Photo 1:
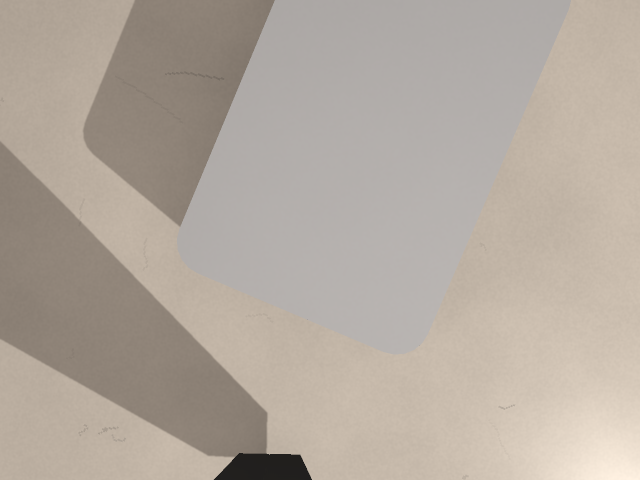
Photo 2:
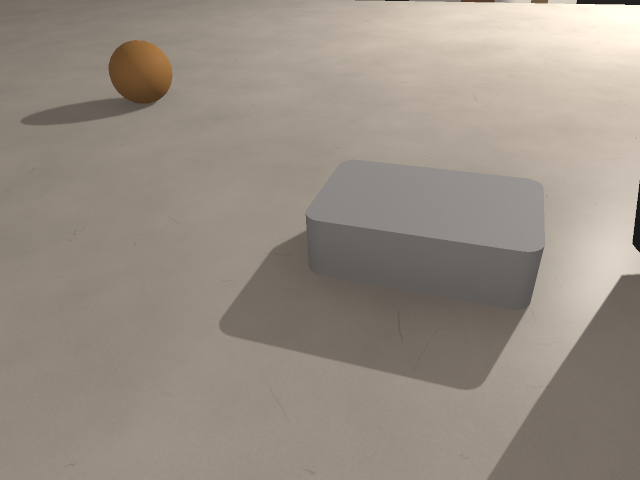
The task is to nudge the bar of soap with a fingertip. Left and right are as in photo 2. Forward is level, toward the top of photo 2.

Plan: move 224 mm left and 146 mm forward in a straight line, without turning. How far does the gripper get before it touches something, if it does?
About 34 mm
